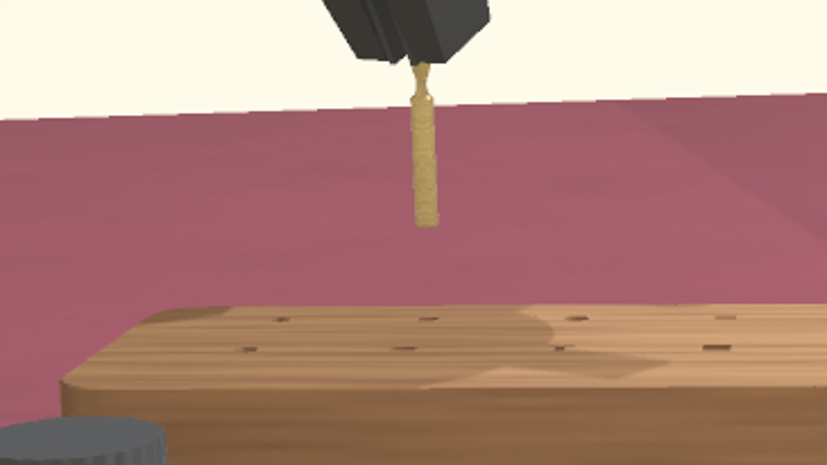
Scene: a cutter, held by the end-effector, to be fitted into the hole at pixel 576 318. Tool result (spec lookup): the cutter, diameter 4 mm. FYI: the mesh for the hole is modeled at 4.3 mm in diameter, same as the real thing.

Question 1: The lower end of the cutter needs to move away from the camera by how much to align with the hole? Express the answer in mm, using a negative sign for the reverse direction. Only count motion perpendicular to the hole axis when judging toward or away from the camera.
-31.0
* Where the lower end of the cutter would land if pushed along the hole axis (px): (429, 290)
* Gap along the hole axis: 11.8 mm
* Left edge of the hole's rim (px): (564, 318)

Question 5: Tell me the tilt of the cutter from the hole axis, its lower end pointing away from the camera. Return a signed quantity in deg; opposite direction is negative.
0.0
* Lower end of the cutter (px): (426, 226)
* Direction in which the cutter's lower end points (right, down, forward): [0.01, 0.99, 0.16]
